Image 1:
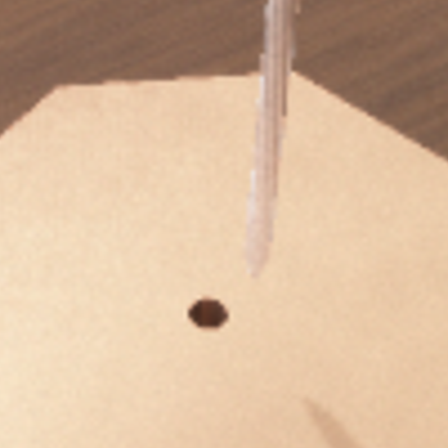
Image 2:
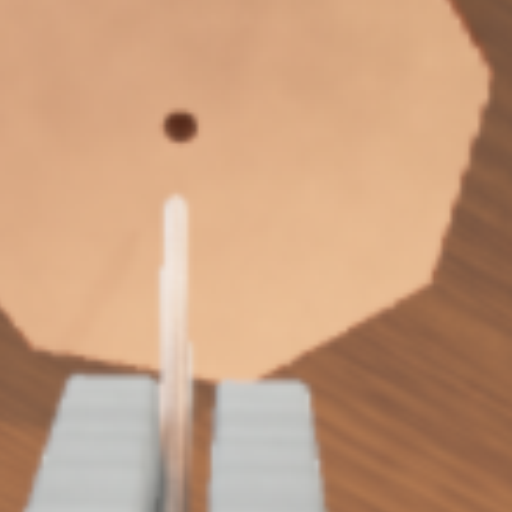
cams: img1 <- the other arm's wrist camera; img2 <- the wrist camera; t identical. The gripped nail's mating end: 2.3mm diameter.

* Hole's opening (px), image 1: (208, 314)
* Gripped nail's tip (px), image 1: (254, 280)
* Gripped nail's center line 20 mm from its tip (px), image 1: (270, 124)
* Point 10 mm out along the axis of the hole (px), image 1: (215, 245)
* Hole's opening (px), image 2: (180, 127)
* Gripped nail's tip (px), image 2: (176, 195)
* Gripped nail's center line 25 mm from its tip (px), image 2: (175, 311)
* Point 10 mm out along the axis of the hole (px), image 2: (176, 168)
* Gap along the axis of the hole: 8 mm
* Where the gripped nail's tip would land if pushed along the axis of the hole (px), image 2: (178, 163)
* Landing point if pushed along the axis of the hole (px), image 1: (247, 332)

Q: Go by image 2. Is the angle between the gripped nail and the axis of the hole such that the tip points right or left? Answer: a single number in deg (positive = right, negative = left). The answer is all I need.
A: -1.6

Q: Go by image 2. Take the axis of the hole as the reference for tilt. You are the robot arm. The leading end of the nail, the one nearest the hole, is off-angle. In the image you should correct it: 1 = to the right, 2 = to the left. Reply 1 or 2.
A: 1

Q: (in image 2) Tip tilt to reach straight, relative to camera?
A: 1.9° toward the camera.

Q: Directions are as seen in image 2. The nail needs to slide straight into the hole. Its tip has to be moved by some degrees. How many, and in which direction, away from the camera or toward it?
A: 1.9 degrees, toward the camera.

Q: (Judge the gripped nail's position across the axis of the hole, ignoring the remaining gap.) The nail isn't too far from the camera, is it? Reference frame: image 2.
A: Yes, it is.

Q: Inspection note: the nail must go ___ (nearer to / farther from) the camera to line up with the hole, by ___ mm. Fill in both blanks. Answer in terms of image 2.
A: Nearer to, 4 mm
